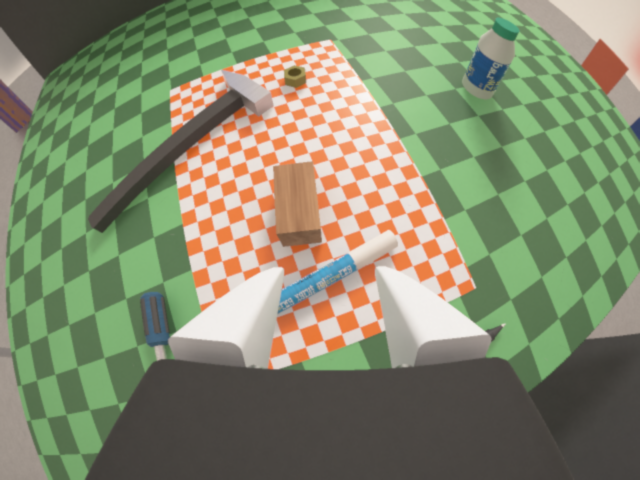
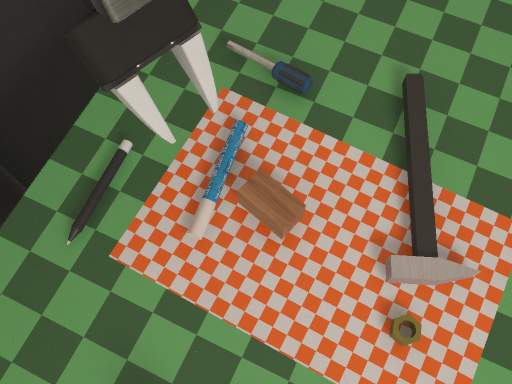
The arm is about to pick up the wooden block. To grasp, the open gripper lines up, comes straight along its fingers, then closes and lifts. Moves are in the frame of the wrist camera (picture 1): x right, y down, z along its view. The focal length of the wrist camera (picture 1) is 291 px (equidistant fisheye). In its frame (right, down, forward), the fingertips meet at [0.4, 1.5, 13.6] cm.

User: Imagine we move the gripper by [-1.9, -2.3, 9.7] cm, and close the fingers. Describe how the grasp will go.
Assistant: It's held firmly, and lifts cleanly.

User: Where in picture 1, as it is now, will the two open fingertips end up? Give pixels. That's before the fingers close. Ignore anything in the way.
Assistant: [274, 229] and [328, 228]

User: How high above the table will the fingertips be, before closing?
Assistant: 2.1 cm

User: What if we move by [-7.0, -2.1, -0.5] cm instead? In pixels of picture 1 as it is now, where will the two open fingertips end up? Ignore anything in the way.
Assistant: [149, 227] and [225, 225]

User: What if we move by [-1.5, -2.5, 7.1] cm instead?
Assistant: [274, 225] and [335, 224]

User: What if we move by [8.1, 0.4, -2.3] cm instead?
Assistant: [469, 283] and [541, 277]

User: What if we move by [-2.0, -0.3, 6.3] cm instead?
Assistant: [266, 256] and [328, 256]
